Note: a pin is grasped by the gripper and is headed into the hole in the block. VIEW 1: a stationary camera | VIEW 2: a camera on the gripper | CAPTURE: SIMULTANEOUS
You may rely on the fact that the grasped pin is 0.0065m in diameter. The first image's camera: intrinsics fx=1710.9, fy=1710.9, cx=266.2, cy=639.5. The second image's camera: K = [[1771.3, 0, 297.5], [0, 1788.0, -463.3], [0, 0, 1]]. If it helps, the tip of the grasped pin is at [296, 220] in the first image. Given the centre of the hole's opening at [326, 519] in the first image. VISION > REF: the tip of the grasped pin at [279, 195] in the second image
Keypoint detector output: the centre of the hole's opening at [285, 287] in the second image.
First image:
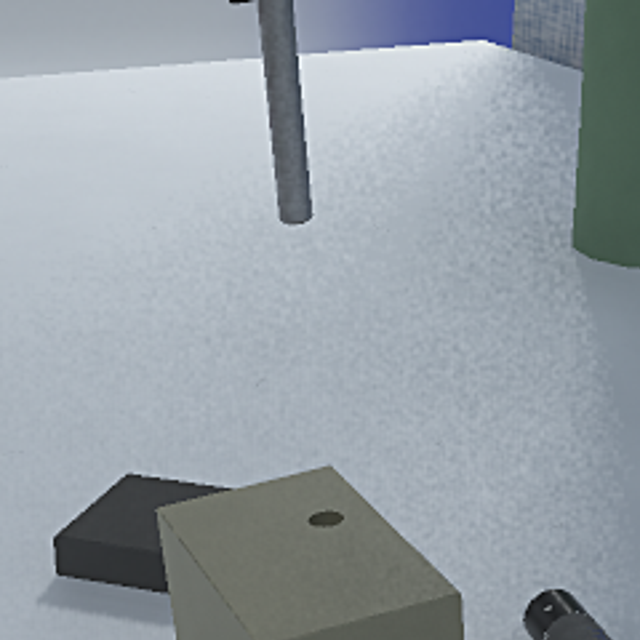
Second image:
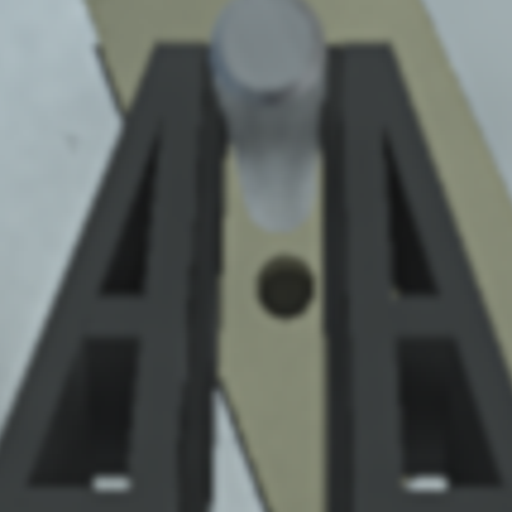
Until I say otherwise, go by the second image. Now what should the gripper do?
Shift the pin 3.6 mm toward the bottom of the picture. Then guide it straight in.
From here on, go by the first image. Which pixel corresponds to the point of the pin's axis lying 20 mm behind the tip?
[286, 115]
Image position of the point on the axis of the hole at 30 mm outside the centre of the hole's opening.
[313, 388]
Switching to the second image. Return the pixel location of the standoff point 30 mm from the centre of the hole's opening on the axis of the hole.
[284, 268]
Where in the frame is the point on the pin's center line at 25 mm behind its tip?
[276, 159]
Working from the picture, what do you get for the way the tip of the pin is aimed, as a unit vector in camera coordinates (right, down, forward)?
[0.00, 0.44, 0.90]
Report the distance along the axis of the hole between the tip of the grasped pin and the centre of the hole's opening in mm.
66.1 mm
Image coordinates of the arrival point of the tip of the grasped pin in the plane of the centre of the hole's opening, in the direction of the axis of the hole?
[284, 256]
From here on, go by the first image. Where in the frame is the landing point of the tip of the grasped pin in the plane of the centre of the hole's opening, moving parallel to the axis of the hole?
[326, 526]
